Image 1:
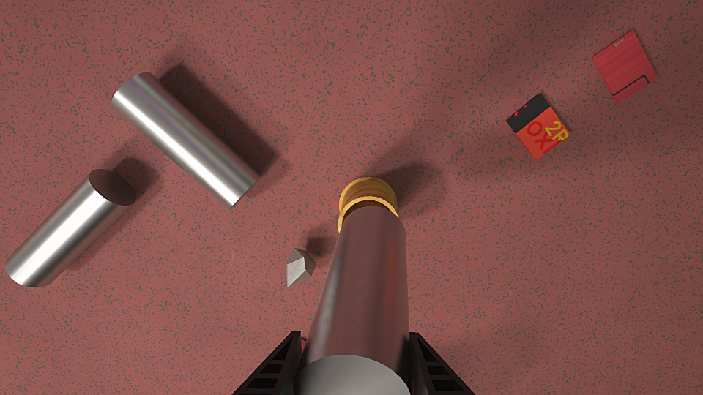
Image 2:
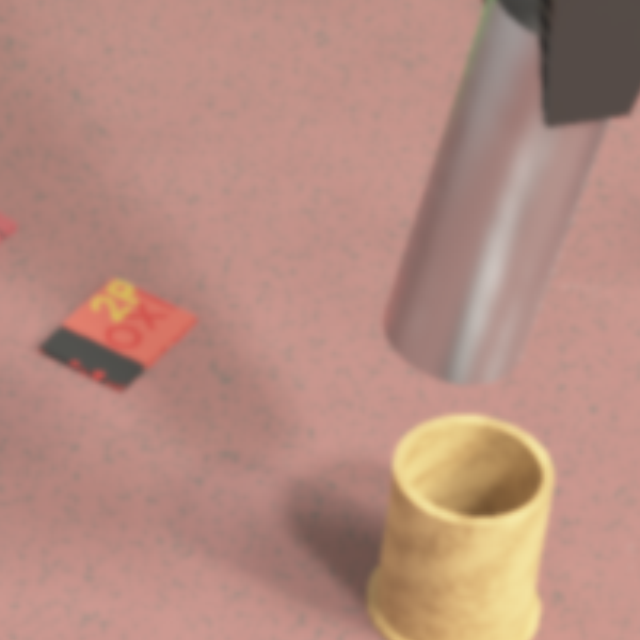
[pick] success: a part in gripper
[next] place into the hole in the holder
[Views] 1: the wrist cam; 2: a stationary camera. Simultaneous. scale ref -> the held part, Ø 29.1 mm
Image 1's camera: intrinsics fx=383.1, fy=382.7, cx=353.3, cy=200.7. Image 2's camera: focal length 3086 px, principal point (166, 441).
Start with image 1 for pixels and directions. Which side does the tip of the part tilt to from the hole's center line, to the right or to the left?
right
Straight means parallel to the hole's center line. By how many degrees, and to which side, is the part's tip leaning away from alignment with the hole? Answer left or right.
5 degrees, right
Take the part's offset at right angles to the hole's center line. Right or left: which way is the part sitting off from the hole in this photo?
right
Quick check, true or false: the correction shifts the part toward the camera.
False
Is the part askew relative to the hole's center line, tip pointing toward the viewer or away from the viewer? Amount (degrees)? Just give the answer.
toward, 7°
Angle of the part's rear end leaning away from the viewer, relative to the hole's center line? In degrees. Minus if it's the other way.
7
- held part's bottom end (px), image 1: (372, 236)
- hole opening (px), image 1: (368, 225)
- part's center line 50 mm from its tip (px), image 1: (363, 308)
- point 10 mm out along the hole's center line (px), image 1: (368, 232)
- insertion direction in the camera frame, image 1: [0.03, -0.27, 0.96]
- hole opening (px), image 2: (473, 469)
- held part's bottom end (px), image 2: (453, 333)
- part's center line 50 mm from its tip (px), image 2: (519, 144)
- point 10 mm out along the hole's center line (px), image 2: (479, 434)
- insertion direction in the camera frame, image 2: [-0.05, 0.73, 0.68]
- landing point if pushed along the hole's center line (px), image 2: (433, 471)
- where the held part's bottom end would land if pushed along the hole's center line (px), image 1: (371, 210)
